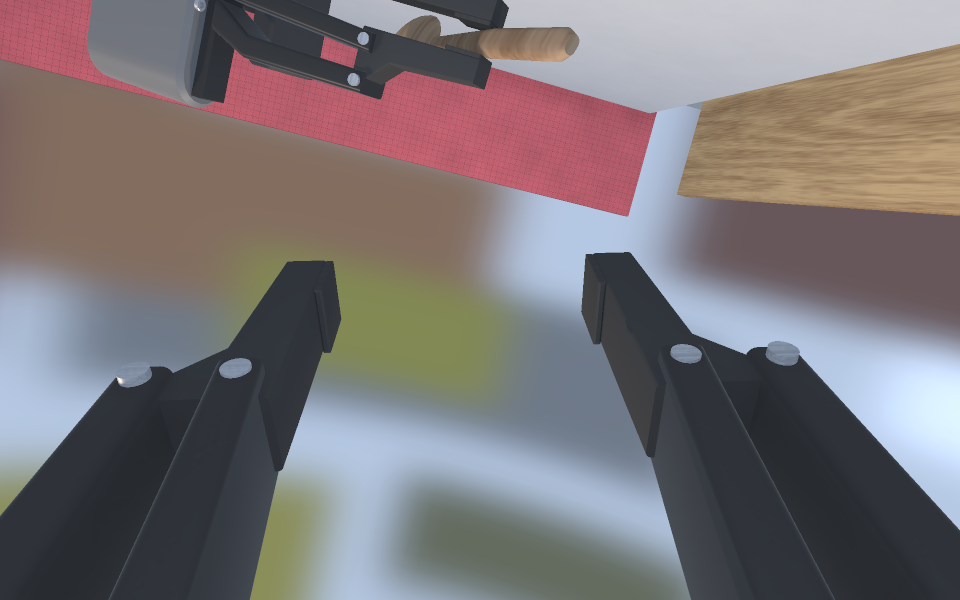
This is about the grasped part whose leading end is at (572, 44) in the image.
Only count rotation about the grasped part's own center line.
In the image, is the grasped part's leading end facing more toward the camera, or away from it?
Toward
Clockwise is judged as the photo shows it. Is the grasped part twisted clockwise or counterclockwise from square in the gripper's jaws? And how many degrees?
18° clockwise
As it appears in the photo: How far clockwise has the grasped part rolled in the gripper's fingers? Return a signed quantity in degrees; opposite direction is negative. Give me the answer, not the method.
18
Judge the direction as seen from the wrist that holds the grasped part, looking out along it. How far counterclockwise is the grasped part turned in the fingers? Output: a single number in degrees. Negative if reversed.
18
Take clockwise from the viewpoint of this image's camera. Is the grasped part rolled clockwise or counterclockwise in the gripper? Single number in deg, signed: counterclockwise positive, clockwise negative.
-18
